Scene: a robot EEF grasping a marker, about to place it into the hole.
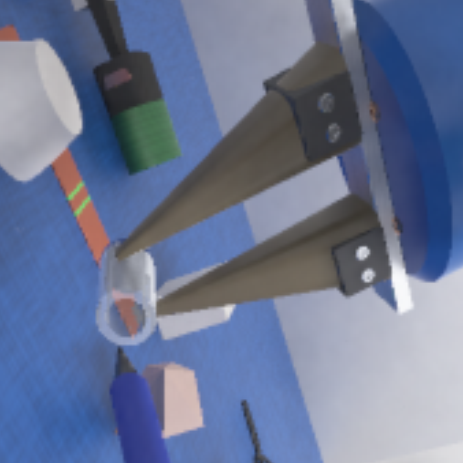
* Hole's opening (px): (126, 318)
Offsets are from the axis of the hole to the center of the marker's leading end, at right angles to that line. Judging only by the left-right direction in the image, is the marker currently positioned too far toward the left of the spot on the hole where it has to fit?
Yes
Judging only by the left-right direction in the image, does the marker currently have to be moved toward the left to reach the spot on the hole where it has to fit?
No
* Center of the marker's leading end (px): (119, 348)
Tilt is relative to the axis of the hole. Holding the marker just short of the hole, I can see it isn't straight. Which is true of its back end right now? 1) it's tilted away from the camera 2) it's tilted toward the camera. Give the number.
2
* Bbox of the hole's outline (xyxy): [105, 298, 146, 336]
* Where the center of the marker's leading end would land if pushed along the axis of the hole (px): (119, 343)
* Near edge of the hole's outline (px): (126, 298)
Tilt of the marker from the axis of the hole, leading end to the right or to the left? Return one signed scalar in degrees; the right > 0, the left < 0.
-7
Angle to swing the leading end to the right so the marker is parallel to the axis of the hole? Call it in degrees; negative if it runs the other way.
7
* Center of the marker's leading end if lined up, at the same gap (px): (126, 322)
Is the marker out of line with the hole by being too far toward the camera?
No
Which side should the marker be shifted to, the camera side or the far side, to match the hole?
The camera side, 9 mm.
